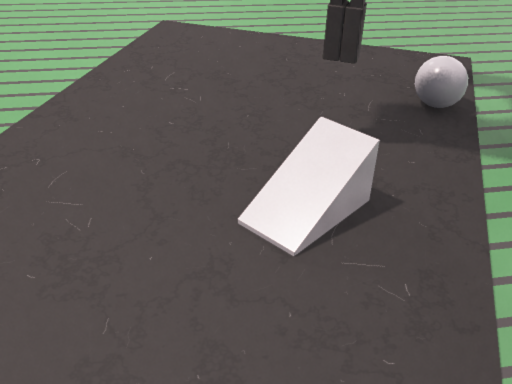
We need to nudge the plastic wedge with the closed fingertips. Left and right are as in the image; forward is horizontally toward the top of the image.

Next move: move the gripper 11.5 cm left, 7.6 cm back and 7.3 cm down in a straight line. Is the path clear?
No.
